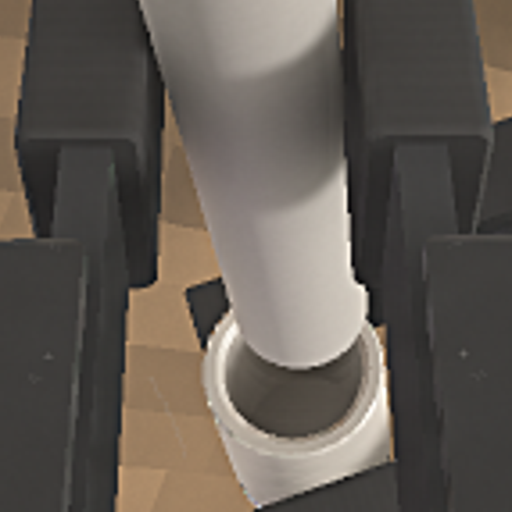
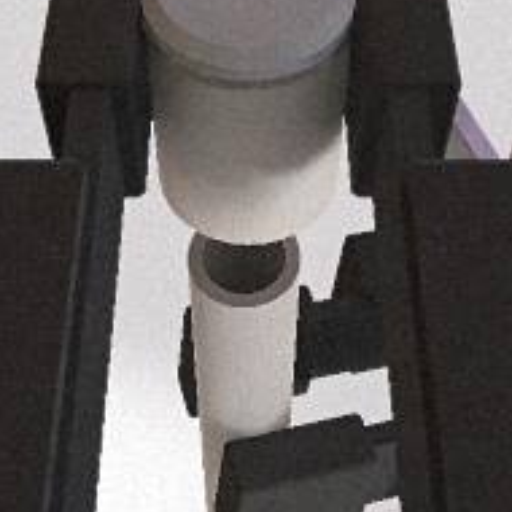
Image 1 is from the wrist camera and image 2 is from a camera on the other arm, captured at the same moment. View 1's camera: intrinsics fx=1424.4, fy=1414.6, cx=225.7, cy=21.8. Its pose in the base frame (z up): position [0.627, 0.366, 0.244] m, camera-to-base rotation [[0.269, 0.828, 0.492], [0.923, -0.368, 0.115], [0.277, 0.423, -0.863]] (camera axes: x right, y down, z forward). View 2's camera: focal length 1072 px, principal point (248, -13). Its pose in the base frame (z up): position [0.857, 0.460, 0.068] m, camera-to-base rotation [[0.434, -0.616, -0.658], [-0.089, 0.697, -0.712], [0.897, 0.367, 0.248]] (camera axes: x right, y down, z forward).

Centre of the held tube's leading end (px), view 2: (244, 256)
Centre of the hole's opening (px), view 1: (292, 367)
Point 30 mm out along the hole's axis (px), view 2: (248, 289)
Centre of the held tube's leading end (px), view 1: (300, 304)
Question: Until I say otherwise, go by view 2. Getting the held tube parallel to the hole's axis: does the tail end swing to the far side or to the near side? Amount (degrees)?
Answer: 0°
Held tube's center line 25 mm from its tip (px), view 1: (280, 207)
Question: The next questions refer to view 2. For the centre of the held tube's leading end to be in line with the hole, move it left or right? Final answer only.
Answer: Right
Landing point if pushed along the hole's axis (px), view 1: (310, 356)
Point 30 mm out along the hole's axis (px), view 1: (269, 267)
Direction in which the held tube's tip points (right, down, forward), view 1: [0.12, 0.56, 0.82]
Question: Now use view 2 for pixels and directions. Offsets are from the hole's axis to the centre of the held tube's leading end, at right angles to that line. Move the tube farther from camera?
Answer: Yes
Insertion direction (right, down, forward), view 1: [0.12, 0.56, 0.82]
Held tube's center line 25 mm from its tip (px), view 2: (244, 344)
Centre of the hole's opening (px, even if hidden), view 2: (248, 168)
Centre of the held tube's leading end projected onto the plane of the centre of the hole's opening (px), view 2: (243, 185)
